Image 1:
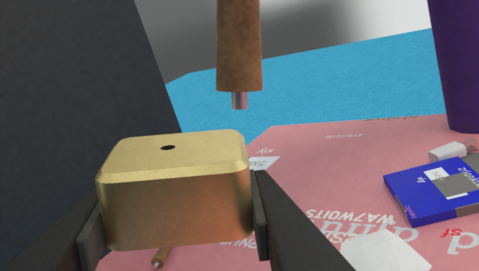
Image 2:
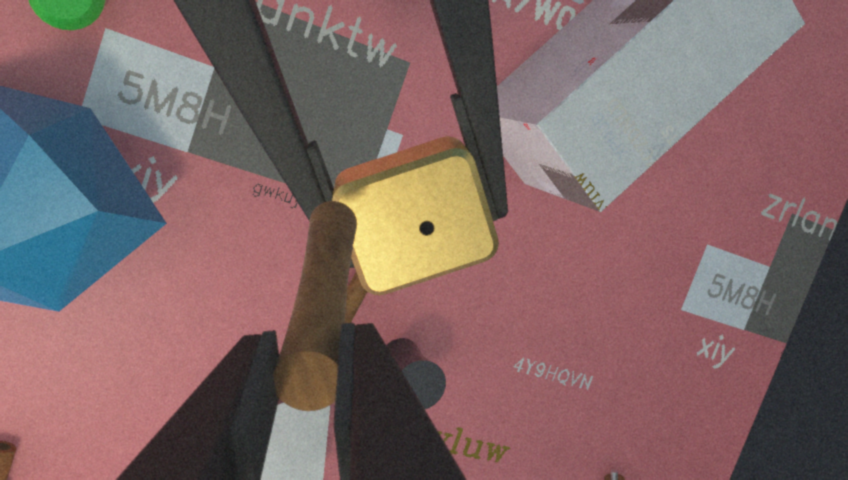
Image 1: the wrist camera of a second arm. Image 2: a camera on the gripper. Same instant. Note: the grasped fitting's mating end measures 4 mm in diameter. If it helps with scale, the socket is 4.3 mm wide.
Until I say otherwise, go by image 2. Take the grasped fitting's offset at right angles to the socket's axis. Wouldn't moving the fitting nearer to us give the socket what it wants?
No
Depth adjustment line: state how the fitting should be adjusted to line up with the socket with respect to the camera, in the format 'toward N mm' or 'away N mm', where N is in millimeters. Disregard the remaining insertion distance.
away 9 mm
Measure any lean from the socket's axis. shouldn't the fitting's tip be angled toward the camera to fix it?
no
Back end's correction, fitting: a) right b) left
a
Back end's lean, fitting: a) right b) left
b
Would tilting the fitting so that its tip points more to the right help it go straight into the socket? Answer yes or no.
no
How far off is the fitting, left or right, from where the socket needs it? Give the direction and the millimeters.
23 mm left
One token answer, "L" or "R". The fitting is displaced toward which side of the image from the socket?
L
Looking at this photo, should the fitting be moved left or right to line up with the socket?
It should be moved right.
